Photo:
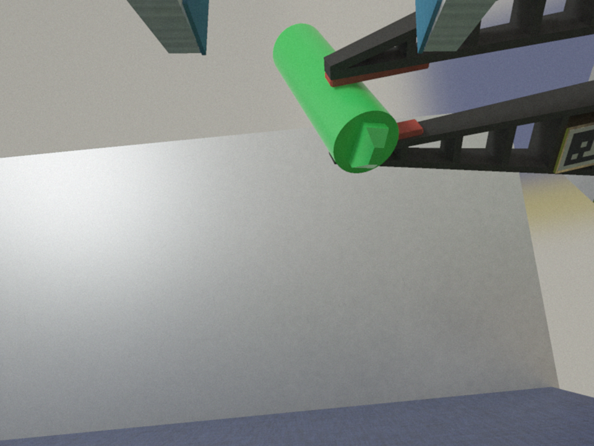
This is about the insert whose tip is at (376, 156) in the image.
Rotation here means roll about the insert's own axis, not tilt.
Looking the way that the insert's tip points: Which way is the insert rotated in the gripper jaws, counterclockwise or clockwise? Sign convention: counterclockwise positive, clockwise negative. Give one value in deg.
18.5
